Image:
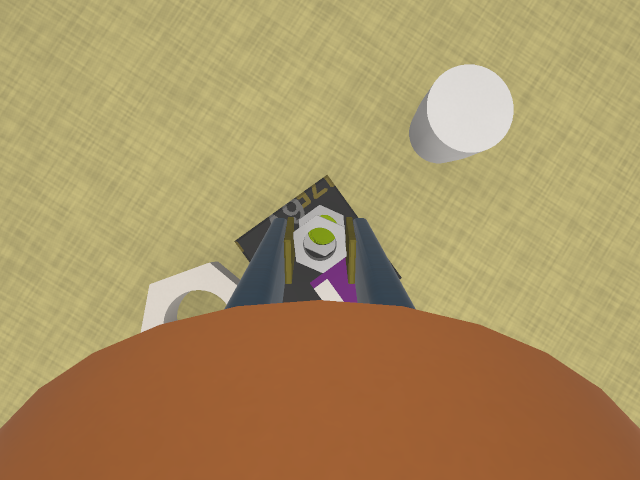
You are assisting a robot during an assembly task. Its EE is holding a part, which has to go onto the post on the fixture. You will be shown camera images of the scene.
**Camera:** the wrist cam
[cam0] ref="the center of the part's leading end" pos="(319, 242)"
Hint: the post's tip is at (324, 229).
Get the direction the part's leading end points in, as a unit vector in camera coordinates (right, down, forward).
[0.00, -0.06, 1.00]
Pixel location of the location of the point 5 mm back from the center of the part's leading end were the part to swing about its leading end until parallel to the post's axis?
(320, 242)
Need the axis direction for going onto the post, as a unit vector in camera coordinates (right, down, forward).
[-0.06, 0.02, 1.00]
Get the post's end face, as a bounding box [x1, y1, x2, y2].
[310, 215, 338, 243]
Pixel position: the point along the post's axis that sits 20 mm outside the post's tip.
(329, 226)
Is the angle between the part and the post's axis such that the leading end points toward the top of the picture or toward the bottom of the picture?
Up
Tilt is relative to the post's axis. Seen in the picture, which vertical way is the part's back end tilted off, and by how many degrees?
Down, 5.0°
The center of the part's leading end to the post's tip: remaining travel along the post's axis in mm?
Can't tell exactly when looking along the axis: probably 0 to 9 mm. A side view would settle it.
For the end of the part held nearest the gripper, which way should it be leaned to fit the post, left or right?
right
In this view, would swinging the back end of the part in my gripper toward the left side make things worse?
Yes
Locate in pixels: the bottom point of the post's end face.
(324, 243)
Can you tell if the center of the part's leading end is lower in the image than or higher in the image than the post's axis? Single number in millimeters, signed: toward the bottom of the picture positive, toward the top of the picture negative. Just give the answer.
4
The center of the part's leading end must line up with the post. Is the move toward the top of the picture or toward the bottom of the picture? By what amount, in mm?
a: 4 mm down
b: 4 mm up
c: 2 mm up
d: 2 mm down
b
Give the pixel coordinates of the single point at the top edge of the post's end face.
(324, 215)
